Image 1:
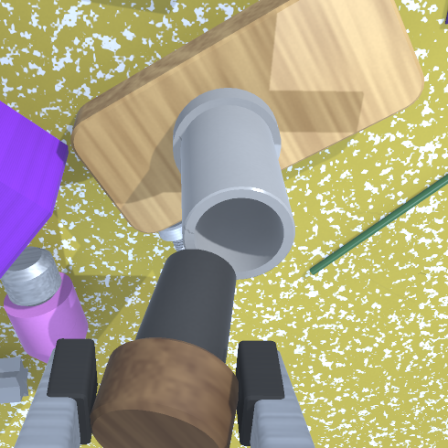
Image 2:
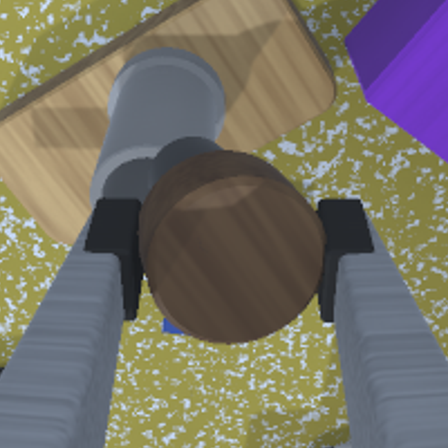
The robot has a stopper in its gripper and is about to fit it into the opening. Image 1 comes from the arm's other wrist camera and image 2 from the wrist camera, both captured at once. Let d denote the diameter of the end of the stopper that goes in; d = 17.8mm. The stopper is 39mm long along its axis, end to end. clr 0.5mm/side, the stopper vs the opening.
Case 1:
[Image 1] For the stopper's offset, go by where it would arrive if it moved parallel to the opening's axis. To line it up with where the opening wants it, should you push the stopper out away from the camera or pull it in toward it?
Pull in

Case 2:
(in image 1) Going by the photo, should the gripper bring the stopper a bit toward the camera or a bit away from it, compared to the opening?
A bit toward the camera, 6.2 mm.

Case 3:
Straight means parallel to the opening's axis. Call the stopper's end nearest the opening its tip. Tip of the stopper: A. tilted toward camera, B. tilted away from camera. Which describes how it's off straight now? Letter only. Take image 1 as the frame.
A

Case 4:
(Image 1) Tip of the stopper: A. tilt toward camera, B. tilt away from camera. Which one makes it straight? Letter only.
B

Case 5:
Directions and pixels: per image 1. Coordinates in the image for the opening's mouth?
[238, 236]

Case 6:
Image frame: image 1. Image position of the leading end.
[199, 274]

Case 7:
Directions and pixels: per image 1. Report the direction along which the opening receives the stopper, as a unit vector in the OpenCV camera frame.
[0.00, -0.59, 0.80]

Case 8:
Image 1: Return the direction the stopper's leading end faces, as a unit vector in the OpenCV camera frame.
[0.22, -0.73, 0.65]

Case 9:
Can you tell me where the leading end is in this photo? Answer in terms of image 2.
[191, 177]

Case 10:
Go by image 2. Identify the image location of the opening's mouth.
[150, 200]

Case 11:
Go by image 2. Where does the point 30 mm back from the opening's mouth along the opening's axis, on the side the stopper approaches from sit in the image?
[133, 301]

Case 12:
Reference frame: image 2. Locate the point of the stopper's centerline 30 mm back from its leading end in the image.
[226, 241]

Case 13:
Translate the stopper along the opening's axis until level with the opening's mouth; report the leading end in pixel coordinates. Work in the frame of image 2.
[192, 167]

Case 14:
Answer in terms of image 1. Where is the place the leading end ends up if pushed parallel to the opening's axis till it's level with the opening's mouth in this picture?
[199, 263]

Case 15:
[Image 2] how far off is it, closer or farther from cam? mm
closer, 8.3 mm
